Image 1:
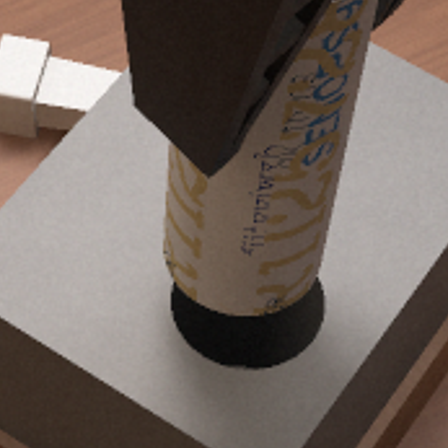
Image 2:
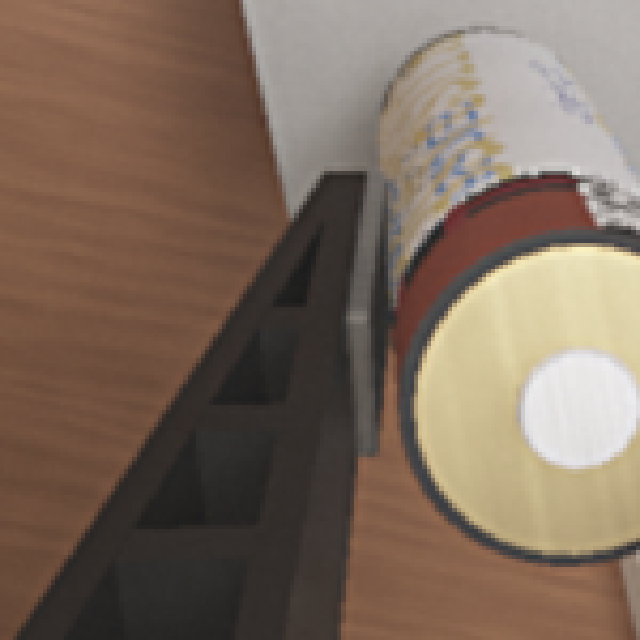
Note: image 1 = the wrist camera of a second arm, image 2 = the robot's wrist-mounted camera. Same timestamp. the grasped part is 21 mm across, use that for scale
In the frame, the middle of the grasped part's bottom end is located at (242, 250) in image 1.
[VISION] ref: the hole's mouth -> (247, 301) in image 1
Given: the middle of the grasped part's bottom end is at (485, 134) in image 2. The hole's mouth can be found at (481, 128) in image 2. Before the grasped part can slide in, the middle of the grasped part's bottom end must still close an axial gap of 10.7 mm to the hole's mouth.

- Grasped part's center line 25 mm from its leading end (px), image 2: (508, 201)
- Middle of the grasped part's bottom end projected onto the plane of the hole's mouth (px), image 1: (238, 292)
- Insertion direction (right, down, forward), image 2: [-0.06, -0.18, 0.98]
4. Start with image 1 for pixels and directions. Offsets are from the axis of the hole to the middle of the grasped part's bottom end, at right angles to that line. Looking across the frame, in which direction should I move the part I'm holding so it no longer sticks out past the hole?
To the right.
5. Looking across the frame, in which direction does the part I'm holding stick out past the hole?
To the left.
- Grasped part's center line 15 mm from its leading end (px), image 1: (252, 180)
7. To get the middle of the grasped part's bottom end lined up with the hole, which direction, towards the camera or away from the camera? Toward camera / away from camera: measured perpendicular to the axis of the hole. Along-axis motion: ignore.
Towards
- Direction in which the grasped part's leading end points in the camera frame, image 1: [-0.06, 0.49, 0.87]
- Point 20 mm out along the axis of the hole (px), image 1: (256, 220)
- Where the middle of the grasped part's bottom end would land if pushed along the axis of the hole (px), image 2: (482, 110)
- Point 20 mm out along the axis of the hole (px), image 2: (487, 178)
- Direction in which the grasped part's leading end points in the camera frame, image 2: [-0.11, -0.17, 0.98]
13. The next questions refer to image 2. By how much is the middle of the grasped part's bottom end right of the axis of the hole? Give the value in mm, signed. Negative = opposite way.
0.1
